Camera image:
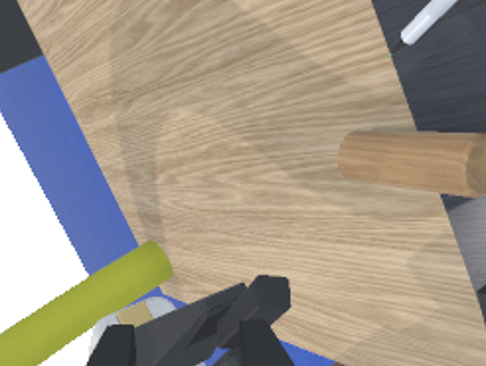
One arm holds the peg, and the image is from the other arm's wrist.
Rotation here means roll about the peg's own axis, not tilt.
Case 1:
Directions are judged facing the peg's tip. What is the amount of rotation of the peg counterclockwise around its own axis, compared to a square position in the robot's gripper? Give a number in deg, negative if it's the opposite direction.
-28
